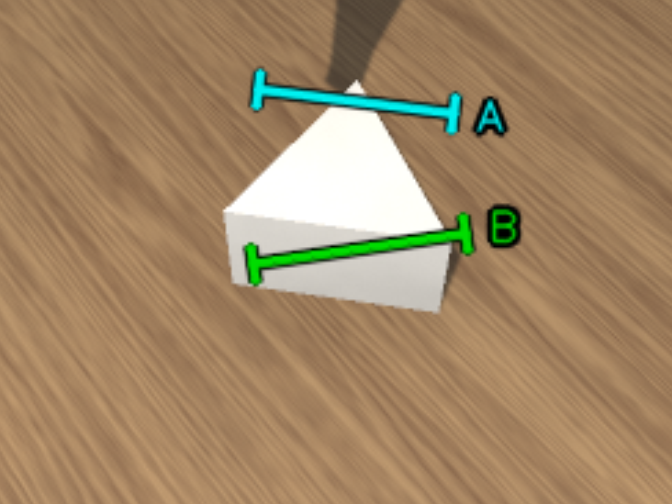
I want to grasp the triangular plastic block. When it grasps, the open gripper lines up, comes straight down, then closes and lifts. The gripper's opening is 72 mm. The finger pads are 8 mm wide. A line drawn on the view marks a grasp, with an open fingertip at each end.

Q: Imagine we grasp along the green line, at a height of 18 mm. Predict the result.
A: A finger hits the triangular plastic block on the way in.
